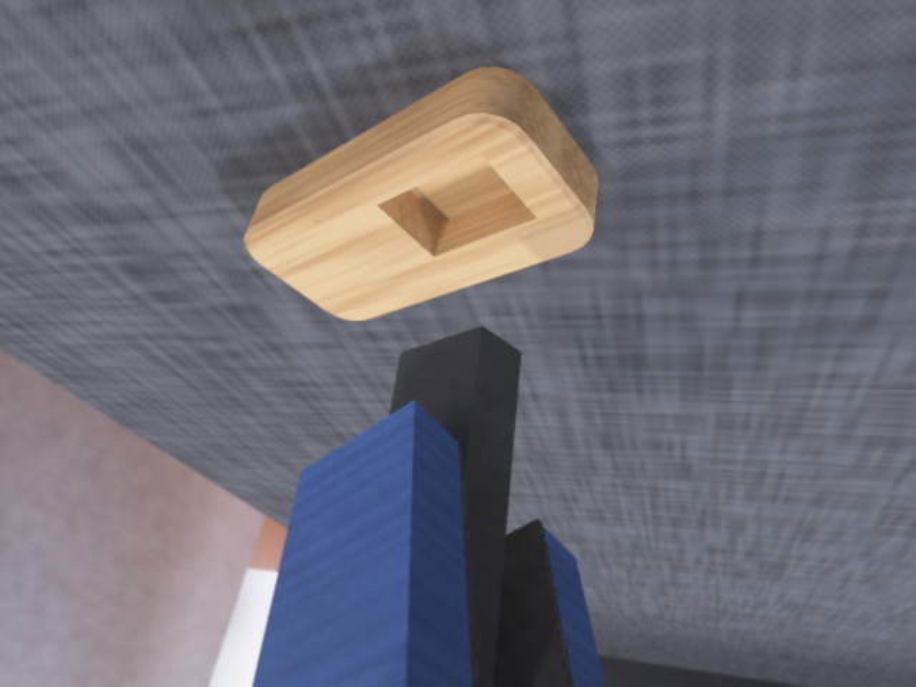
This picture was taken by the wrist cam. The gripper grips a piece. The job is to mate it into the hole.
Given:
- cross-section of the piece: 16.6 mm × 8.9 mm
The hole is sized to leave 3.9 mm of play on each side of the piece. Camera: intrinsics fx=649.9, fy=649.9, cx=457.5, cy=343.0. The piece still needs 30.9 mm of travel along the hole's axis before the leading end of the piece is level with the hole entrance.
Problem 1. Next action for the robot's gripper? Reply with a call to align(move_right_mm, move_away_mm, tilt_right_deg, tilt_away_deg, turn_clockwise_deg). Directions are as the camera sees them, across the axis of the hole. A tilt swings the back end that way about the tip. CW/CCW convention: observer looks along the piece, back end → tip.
align(-5.5, 5.1, -3, -3, 3)

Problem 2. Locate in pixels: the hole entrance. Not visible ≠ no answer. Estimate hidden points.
x=455, y=211

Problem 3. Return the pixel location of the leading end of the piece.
x=459, y=349

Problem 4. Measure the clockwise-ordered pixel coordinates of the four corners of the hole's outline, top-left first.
x=376, y=205, x=481, y=155, x=537, y=218, x=434, y=257

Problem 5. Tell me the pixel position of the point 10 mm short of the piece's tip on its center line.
x=451, y=411

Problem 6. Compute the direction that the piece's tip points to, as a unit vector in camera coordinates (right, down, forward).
[0.12, -0.88, 0.46]

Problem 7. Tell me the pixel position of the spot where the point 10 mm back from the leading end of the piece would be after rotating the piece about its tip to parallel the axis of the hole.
x=447, y=409

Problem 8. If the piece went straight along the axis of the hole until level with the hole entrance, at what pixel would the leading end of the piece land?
x=489, y=198

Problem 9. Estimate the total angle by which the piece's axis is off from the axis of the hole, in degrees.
4
